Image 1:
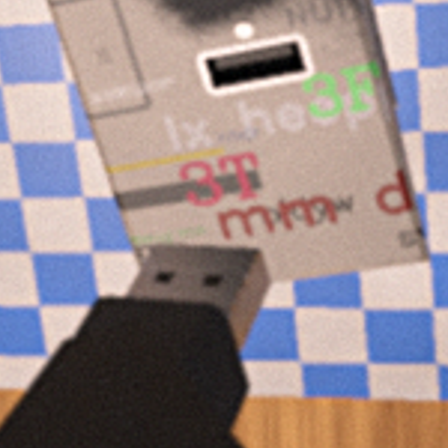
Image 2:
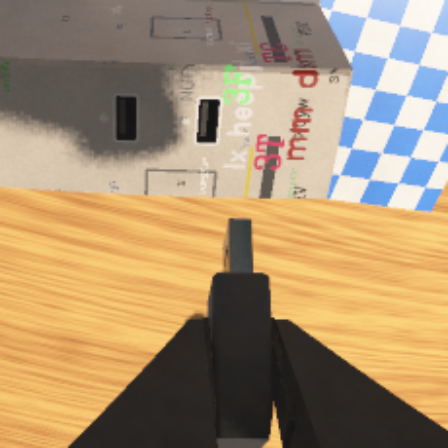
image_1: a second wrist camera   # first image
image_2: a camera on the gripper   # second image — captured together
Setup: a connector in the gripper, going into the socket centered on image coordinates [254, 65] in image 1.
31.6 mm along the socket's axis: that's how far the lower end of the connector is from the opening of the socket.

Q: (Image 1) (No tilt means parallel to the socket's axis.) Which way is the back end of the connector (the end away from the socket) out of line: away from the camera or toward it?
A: Away from the camera
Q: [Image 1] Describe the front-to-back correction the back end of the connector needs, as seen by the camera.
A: Leaning toward the camera
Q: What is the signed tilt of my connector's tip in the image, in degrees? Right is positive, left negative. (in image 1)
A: 17°
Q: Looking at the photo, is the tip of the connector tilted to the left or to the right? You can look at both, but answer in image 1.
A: To the right.
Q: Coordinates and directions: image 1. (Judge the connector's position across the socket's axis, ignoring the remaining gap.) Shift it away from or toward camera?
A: Toward
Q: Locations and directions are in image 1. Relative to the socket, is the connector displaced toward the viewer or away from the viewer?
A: Away from the viewer
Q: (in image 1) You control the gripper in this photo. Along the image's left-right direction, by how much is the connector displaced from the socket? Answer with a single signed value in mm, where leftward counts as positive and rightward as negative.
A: +4.5 mm
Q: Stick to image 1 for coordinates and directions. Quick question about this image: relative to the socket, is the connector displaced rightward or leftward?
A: It's displaced leftward.
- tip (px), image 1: (212, 262)
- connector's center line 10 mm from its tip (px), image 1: (179, 326)
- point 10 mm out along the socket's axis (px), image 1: (255, 105)
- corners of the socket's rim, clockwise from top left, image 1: (202, 58), (298, 39), (308, 72), (212, 90)
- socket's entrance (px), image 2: (208, 121)
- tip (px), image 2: (236, 233)
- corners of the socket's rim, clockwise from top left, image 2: (199, 98), (220, 99), (216, 143), (196, 142)
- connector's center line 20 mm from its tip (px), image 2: (238, 326)
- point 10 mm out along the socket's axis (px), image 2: (210, 145)
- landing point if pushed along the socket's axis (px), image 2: (226, 143)
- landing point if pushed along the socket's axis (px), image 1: (218, 106)
